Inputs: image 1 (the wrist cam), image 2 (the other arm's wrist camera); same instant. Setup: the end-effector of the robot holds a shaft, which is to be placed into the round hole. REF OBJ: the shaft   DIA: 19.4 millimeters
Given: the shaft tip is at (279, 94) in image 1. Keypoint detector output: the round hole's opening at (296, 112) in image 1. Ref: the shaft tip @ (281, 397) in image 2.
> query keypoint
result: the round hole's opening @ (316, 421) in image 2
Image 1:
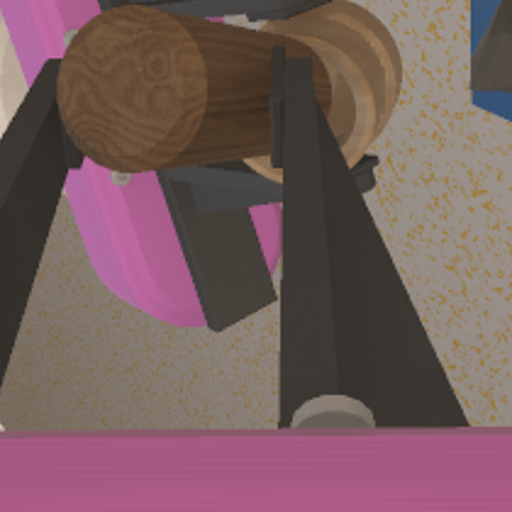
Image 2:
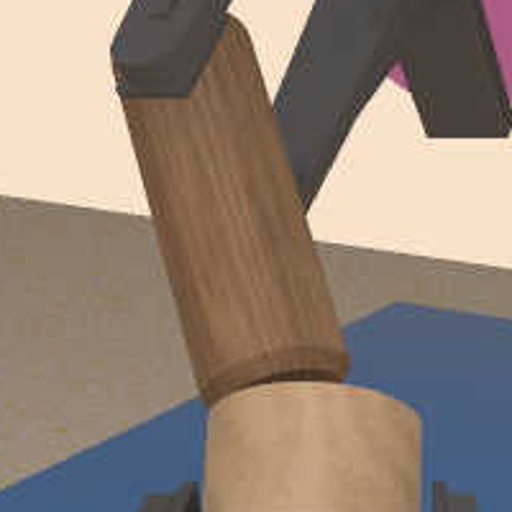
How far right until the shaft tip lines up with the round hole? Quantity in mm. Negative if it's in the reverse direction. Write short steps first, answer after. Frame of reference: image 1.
Tip at (279, 94), round hole at (296, 112)
Gap along the axis ≈ 2.9 mm
Pushed straight in, it lands at (282, 90)
Its miss has a component of 13.6 px left
Scale that way ≈ 5.84 px/mm
Offset = 13.6 / 5.84 = 2.3 mm
Final answer: 2.3

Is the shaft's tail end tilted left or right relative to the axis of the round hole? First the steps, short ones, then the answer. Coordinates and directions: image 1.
Tip at (279, 94)
50 mm back along its center line: (137, 89)
If it were straight, that would be at (182, 209)
The difference has a component of 48.2 px left
At about 8.15 px/mm, that's 48.2 / 8.15 = 5.9 mm
Its tail end leans asin(5.9 / 50) = 7° that way, so its tip points right
Final answer: left

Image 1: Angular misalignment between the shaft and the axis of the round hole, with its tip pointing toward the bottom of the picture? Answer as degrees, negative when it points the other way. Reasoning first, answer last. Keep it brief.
Tip at (279, 94)
50 mm back along its center line: (137, 89)
If it were straight, that would be at (182, 209)
The difference has a component of 110.4 px toward the top of the picture
At about 8.12 px/mm, that's 110.4 / 8.12 = 13.6 mm
Its tail end leans asin(13.6 / 50) = 16° that way, so its tip points toward the bottom of the picture
Final answer: 16

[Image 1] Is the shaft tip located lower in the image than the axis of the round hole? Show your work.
Tip at (279, 94), round hole at (296, 112)
Gap along the axis ≈ 2.9 mm
Pushed straight in, it lands at (282, 90)
Its miss has a component of 21.9 px toward the top of the picture
Scale that way ≈ 5.73 px/mm
Offset = 21.9 / 5.73 = 3.8 mm
Final answer: no

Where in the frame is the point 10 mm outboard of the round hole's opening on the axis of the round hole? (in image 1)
(283, 130)

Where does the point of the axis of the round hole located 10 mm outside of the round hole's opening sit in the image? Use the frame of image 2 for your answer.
(318, 349)

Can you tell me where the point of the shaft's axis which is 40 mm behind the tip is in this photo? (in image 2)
(203, 129)

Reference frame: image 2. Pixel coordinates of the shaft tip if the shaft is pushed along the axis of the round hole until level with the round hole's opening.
(280, 418)
